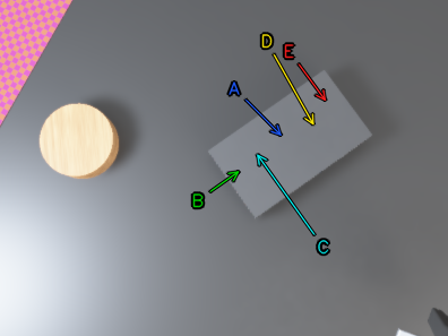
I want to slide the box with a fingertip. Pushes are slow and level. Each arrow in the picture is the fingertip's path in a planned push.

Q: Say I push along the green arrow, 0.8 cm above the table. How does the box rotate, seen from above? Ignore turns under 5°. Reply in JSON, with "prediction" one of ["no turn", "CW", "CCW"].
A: {"prediction": "no turn"}
